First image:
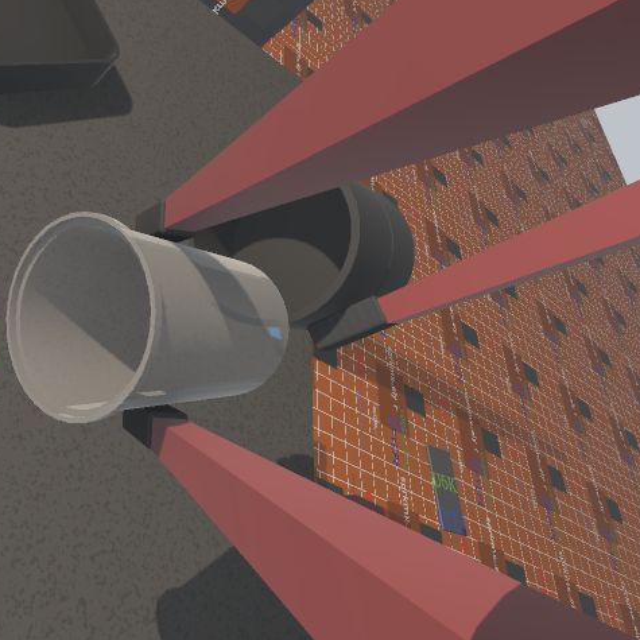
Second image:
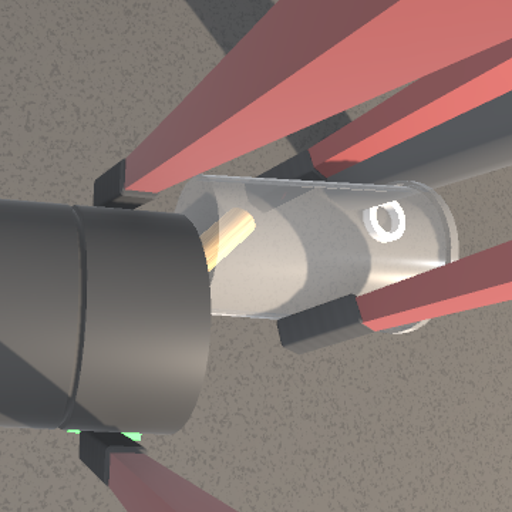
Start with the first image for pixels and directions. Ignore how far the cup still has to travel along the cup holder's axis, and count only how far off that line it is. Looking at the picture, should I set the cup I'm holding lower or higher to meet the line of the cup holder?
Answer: higher
